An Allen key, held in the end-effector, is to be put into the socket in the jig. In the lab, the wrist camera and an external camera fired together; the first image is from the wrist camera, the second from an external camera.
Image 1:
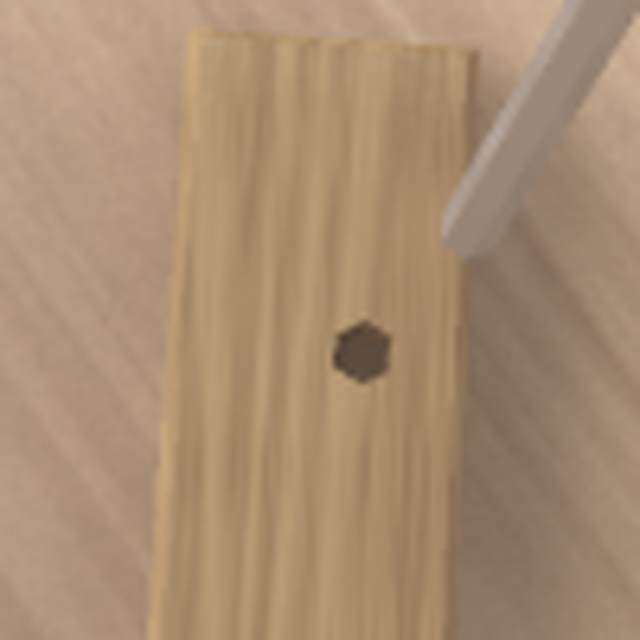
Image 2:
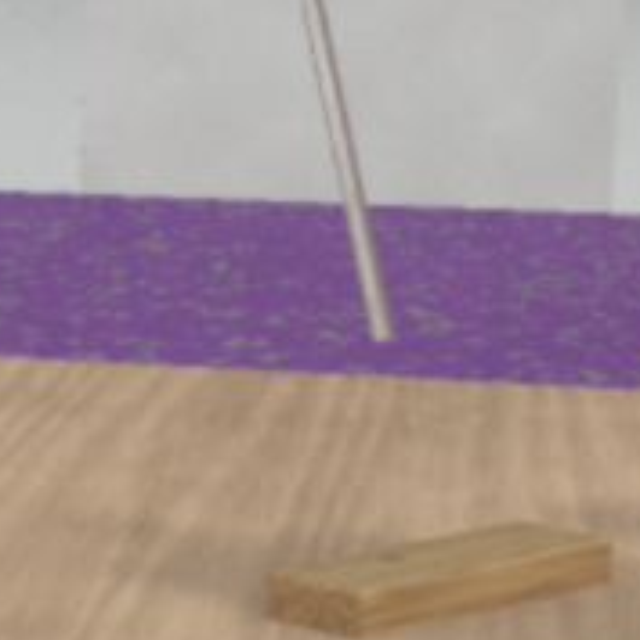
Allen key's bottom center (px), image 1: [466, 235]
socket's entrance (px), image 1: [363, 352]
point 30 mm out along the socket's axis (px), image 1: [395, 253]
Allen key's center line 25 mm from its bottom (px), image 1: [584, 35]
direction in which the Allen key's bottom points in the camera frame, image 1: [-0.36, 0.44, 0.82]
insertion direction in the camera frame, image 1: [-0.23, 0.26, 0.94]
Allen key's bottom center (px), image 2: [383, 339]
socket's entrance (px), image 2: [392, 558]
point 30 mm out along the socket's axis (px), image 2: [400, 373]
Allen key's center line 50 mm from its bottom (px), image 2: [318, 33]
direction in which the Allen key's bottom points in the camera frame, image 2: [0.19, 0.96, 0.19]
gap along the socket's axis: 35.0 mm
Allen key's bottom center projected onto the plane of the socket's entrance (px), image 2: [373, 555]
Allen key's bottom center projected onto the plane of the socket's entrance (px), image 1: [418, 353]
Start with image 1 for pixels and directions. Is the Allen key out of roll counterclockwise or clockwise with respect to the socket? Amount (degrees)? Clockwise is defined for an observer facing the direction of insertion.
Can't tell exactly from this view: somewhere between 7° clockwise and 22° counterclockwise. A closer look or another angle would help.
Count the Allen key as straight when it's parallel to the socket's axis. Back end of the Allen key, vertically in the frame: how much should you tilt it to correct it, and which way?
12°, down
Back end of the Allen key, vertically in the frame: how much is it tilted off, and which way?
12°, up
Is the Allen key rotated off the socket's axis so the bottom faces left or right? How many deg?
left, 9°
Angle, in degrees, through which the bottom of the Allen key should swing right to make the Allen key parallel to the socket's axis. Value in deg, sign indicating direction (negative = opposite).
9
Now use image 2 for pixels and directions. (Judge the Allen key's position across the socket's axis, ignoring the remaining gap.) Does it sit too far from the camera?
Yes.
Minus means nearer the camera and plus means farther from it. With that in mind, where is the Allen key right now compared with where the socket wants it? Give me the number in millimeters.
+2.2 mm
